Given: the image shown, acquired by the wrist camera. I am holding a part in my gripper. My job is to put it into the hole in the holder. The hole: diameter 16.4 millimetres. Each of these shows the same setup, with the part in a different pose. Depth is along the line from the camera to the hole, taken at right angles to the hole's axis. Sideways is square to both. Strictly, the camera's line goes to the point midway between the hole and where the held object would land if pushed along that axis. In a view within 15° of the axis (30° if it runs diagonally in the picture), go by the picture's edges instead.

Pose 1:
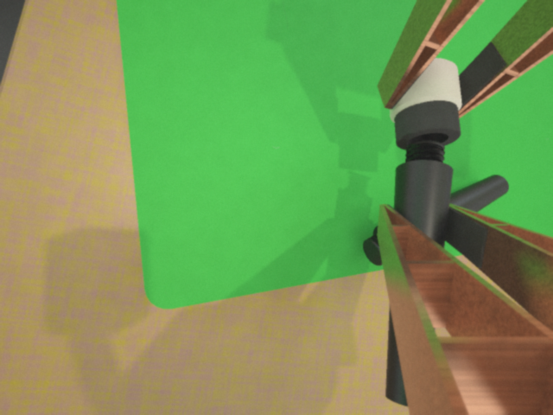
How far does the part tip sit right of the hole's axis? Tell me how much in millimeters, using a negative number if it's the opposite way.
-1

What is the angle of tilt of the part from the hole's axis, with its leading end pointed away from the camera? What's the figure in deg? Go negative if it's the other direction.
7

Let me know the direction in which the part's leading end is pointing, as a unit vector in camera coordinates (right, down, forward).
[0.17, -0.96, 0.22]

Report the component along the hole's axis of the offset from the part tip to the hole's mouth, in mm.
2 mm

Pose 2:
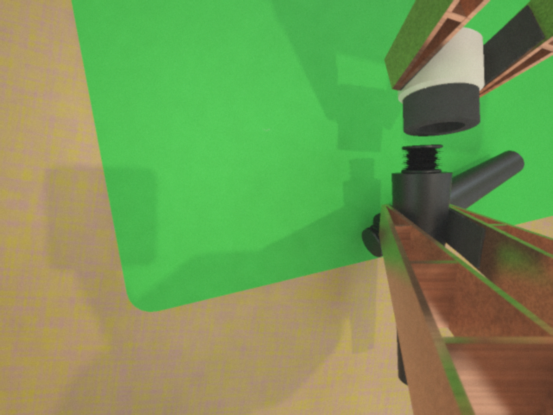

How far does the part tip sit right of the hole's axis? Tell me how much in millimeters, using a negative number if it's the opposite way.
-7

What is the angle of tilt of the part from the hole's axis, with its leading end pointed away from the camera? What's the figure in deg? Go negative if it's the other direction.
-9

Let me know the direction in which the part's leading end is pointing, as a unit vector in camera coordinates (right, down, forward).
[-0.03, -0.99, -0.14]

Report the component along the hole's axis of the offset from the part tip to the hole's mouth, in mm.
4 mm

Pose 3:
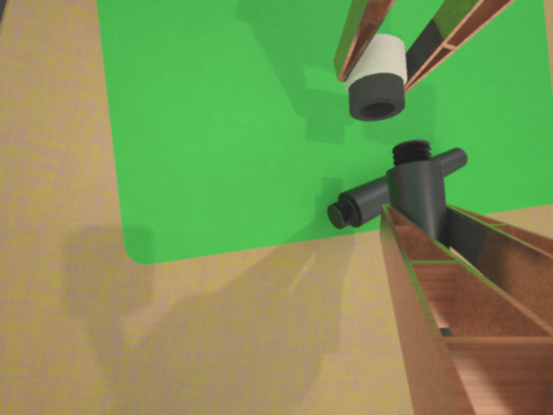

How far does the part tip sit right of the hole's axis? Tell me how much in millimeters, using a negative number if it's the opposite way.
13

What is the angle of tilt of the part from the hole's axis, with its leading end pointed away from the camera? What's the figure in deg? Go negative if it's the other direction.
2

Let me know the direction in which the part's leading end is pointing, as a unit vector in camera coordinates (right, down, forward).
[-0.03, -0.98, 0.20]

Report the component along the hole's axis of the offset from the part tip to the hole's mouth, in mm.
21 mm

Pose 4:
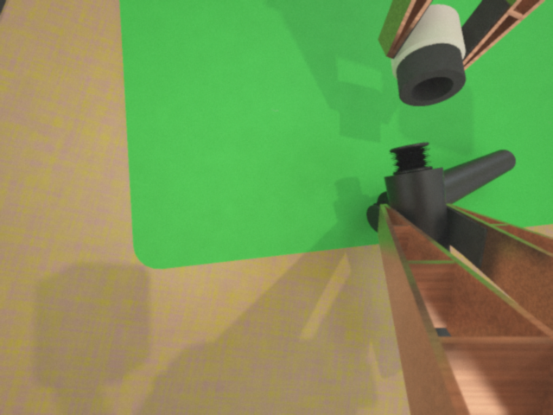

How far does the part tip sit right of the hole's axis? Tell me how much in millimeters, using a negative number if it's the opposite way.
-11

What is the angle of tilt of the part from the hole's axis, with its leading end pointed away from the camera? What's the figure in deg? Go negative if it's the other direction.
-21

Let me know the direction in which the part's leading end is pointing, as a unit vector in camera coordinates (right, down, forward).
[-0.17, -0.98, -0.05]

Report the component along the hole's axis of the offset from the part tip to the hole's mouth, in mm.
24 mm

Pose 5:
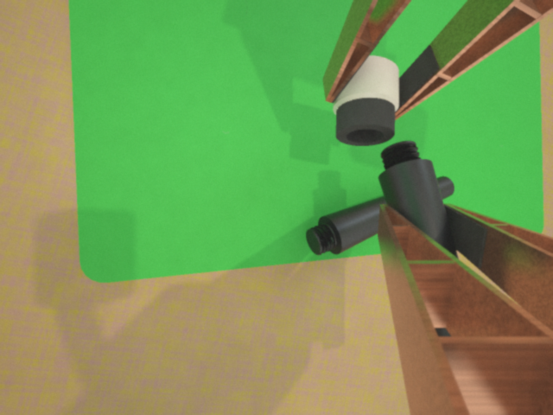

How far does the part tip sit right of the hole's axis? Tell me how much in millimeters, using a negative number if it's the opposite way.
14

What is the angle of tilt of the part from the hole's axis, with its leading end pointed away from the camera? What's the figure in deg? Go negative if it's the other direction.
4

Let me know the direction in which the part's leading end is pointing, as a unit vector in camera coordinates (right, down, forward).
[-0.16, -0.94, 0.29]

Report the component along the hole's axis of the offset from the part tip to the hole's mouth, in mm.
5 mm

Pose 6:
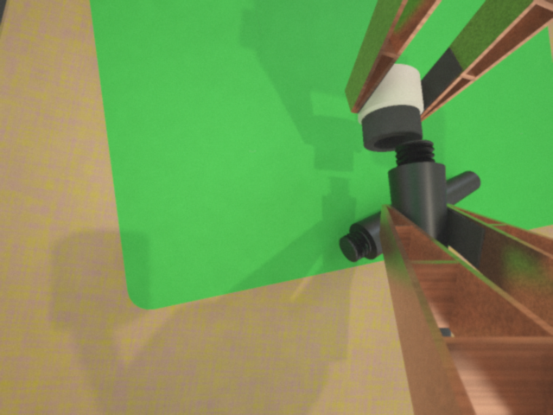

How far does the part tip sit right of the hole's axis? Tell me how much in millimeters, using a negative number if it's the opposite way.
9

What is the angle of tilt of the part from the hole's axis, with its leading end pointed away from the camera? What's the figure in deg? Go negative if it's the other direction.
0

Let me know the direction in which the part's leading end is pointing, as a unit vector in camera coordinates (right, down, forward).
[-0.01, -0.99, 0.16]

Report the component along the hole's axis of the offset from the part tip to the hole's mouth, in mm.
4 mm

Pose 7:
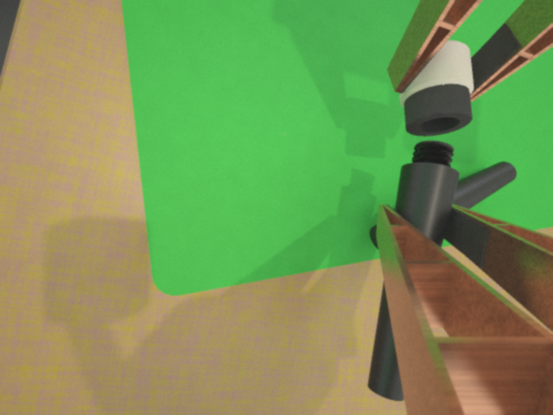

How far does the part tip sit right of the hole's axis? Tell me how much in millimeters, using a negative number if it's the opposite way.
-2

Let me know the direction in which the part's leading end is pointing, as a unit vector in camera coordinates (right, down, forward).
[0.24, -0.97, 0.10]

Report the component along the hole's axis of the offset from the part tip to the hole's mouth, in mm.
9 mm

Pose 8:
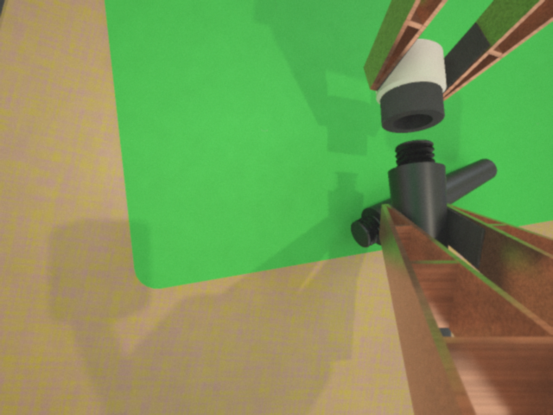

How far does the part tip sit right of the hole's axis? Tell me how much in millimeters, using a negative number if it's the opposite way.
0

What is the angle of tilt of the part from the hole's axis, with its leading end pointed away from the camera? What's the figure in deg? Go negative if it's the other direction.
0

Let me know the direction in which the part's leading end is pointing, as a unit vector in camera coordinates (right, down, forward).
[-0.01, -0.99, 0.16]

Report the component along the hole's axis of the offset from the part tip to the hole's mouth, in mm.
11 mm
